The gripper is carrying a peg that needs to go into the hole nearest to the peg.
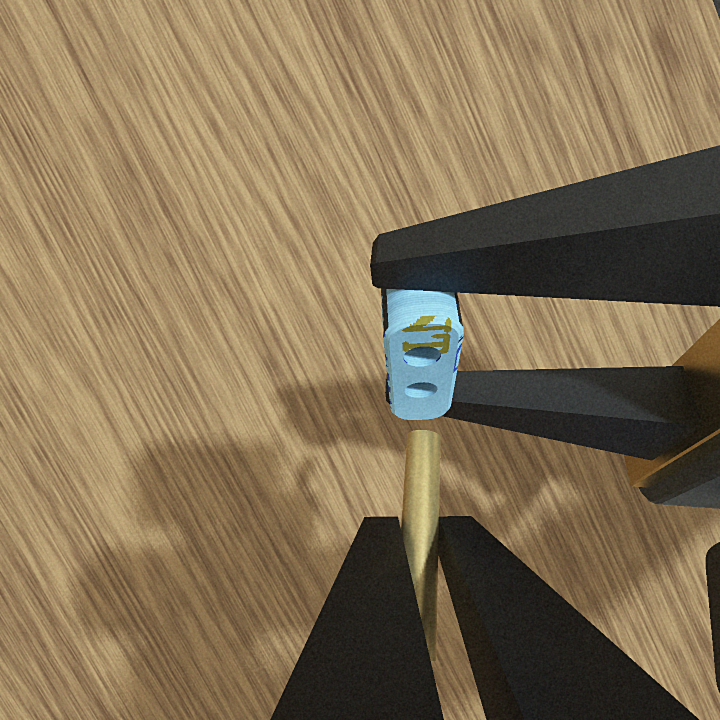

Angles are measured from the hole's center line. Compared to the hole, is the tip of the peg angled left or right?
Right.
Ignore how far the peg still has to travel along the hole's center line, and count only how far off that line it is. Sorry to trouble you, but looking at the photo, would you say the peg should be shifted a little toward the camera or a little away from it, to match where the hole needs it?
toward
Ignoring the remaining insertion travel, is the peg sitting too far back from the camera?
Yes.
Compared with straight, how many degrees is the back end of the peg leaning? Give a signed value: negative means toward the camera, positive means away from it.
-1.7°
